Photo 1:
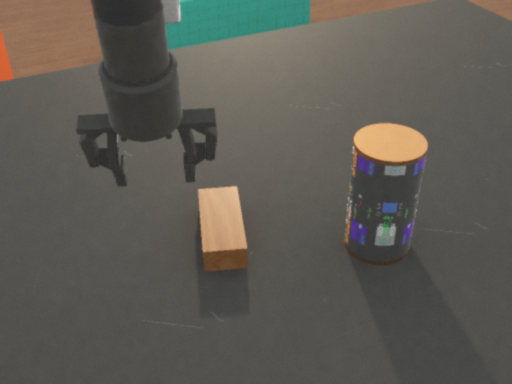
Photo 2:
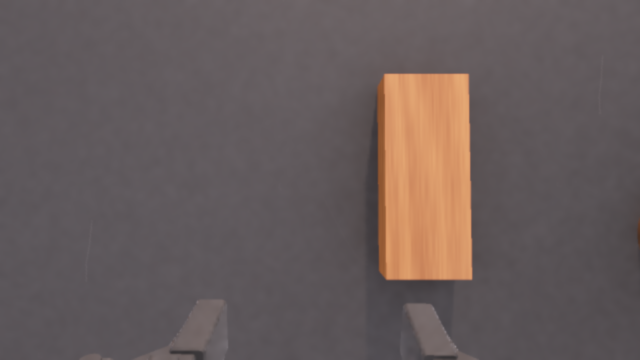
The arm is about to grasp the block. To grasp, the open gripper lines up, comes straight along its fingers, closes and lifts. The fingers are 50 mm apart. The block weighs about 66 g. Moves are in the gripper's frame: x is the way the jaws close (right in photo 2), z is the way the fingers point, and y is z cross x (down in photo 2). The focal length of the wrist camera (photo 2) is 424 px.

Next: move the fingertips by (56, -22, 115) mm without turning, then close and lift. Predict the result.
It's held firmly, and lifts cleanly.

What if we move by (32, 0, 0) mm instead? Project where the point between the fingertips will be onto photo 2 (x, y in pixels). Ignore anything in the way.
(426, 328)
